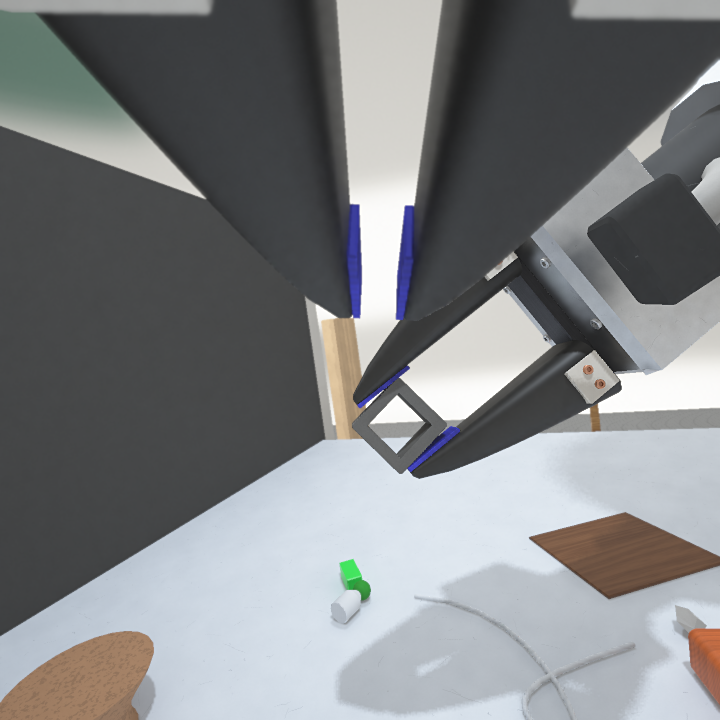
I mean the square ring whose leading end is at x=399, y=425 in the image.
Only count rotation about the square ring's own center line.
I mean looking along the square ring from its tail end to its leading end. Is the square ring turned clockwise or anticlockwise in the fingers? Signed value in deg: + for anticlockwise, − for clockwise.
-7
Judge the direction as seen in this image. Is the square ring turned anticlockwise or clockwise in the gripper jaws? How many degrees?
anticlockwise, 7°
